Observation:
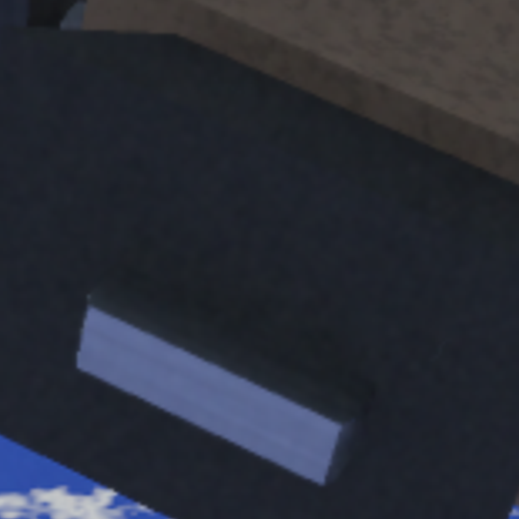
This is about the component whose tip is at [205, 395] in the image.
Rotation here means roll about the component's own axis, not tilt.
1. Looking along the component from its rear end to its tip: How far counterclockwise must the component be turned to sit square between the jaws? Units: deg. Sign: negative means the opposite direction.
-4.8

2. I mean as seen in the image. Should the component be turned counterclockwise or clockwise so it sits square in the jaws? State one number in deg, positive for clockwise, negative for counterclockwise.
-4.8

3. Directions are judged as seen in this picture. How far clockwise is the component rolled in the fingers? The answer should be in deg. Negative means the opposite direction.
4.8
